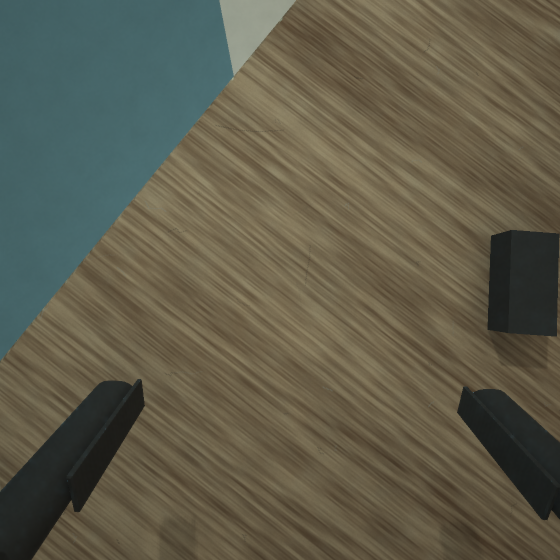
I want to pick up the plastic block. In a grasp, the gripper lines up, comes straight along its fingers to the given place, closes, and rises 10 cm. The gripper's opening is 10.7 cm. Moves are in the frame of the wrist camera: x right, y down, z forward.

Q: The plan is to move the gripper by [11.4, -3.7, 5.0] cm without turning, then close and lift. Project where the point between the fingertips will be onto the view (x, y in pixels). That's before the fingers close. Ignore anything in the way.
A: [521, 284]

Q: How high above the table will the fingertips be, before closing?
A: 0.8 cm

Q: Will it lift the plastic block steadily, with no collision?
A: Yes.
